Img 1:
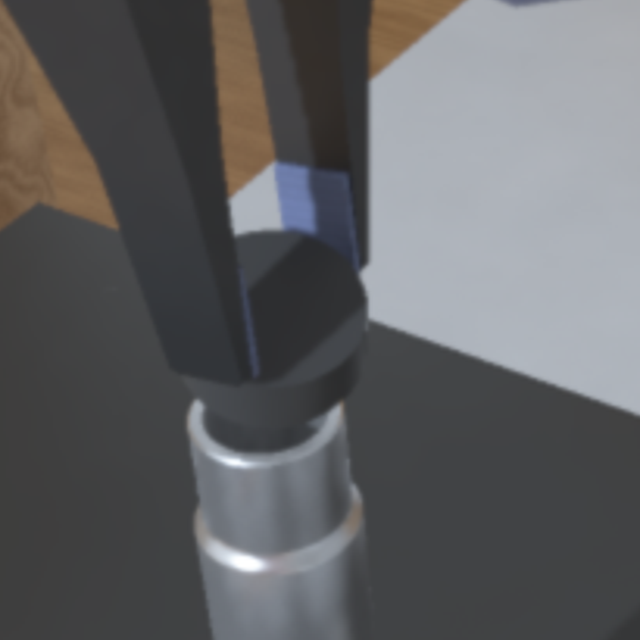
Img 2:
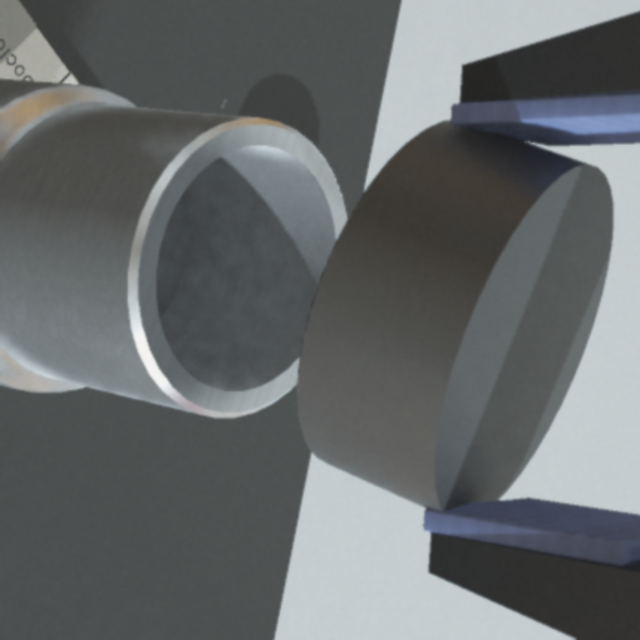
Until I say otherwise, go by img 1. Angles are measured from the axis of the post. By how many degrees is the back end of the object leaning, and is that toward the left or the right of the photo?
4°, toward the right.
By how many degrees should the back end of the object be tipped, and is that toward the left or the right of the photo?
4°, toward the left.
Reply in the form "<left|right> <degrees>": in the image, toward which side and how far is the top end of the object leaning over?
right 4
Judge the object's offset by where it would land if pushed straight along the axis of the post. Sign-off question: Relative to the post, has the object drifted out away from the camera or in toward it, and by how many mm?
In toward the camera, 1.6 mm
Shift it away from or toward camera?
Away
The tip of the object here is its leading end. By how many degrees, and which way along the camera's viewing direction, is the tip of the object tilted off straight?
18° away from the camera
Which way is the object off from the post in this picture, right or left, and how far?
Right, 2.1 mm
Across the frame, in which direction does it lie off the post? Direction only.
right
